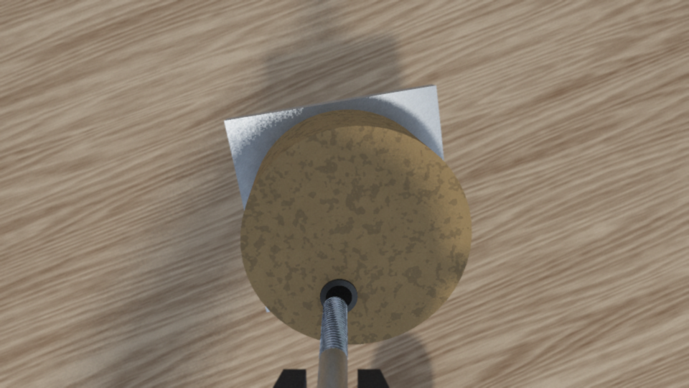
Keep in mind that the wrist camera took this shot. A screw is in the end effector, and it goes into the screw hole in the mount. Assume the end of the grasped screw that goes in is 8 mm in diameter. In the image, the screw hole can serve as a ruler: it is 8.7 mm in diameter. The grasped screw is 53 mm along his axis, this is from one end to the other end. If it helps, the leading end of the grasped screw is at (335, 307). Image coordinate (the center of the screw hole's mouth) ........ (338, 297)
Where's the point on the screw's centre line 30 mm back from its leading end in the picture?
(333, 363)
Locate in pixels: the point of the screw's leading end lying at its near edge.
(333, 296)
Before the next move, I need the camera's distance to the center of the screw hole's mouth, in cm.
17.6 cm
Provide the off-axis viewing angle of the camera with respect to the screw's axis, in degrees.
30°
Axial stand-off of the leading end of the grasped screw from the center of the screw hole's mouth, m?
0.003 m
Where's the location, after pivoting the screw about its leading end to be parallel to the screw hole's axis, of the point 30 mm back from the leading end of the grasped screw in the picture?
(341, 360)
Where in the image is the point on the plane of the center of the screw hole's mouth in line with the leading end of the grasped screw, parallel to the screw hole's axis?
(334, 302)
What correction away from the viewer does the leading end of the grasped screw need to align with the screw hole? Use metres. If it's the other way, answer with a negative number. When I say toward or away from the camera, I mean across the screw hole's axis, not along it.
-0.002
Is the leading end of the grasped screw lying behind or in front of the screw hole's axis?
behind
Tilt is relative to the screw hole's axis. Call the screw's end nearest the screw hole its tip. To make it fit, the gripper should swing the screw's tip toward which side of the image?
Left
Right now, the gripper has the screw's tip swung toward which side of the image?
Right
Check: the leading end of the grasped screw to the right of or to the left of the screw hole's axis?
left
